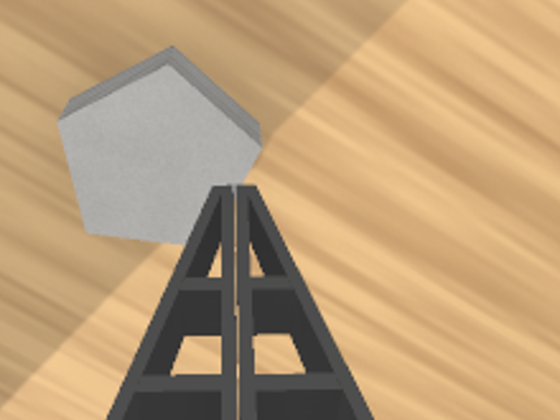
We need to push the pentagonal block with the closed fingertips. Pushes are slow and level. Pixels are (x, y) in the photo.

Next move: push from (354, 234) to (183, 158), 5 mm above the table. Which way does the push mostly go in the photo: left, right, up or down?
left

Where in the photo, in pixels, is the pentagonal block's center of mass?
(159, 151)

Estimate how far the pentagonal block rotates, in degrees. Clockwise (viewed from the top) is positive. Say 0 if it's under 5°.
0
